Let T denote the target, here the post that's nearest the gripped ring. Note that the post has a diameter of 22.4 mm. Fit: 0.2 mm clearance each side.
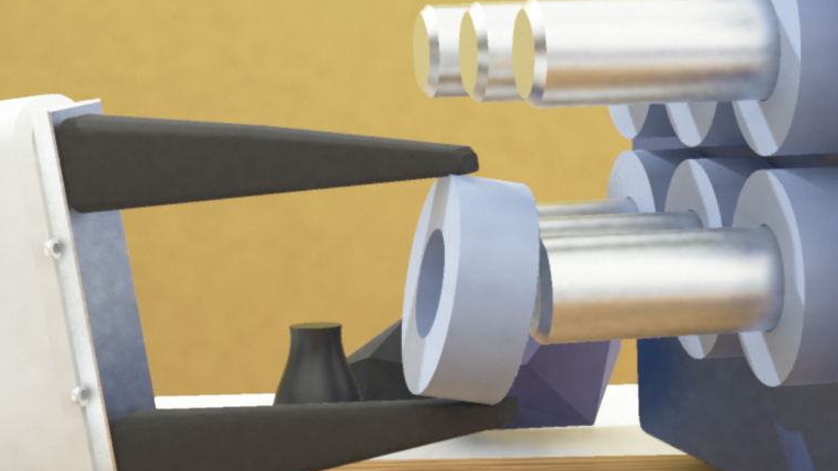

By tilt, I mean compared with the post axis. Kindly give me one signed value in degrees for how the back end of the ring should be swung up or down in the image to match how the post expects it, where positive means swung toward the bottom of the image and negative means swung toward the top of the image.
+10.8°
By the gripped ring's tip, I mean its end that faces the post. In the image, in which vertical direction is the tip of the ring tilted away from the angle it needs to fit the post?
Down
